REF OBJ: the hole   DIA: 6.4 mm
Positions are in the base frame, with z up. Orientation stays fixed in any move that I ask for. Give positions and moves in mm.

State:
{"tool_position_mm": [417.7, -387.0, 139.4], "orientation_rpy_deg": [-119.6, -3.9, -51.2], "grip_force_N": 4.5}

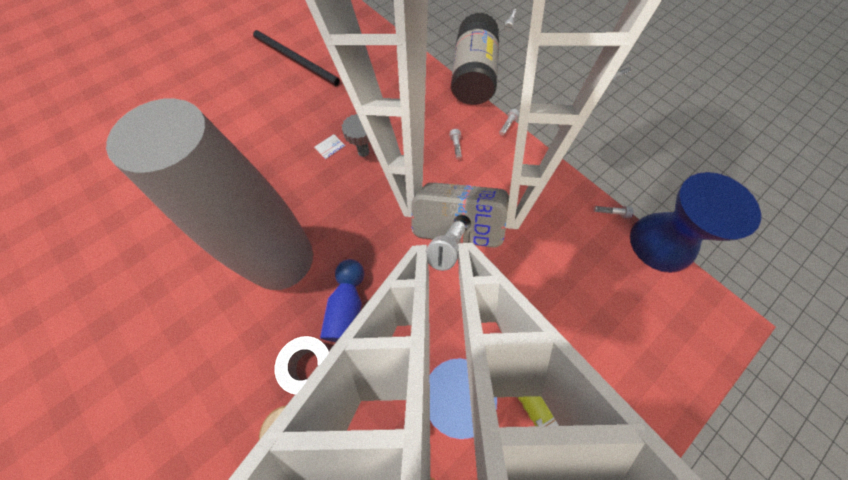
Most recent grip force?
4.5 N
